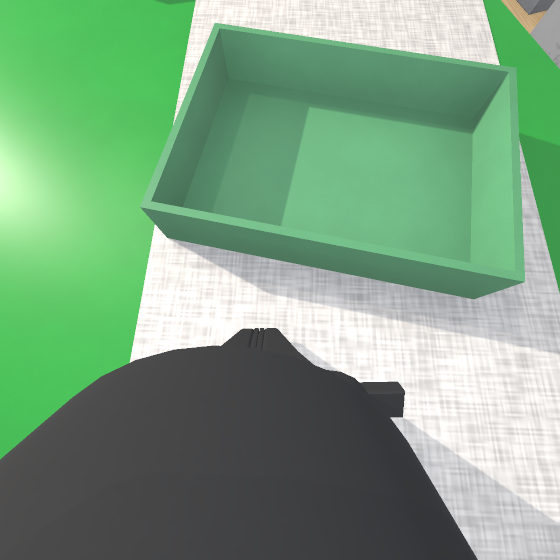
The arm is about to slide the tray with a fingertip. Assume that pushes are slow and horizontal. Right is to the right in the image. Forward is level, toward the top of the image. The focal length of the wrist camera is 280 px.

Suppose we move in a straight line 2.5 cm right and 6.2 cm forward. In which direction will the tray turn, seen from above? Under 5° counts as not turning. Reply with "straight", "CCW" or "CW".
straight

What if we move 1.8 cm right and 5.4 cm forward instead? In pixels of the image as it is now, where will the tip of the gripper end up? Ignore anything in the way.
(293, 233)

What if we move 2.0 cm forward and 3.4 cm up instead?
(254, 274)

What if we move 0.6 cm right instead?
(270, 332)

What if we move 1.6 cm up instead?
(257, 328)

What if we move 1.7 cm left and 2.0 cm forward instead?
(227, 294)

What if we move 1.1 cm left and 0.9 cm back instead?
(236, 351)
